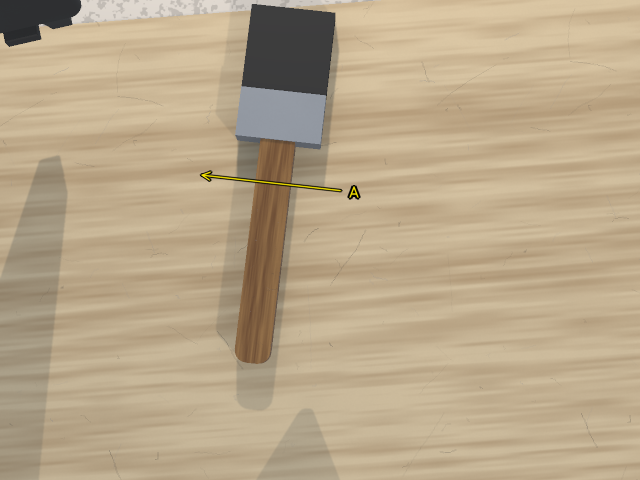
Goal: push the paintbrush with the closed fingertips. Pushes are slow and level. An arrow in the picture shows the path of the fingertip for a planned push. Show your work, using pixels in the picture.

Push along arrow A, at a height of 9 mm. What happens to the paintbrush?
Center of mass: (277, 148)
Path: (340, 190) to (202, 175)
Looking along the push, its line passes 19 mm left of the center of mass.
Pushing on the left turns it clockwise.
Answer: It slides, and turns clockwise by about 35° (seen from above).
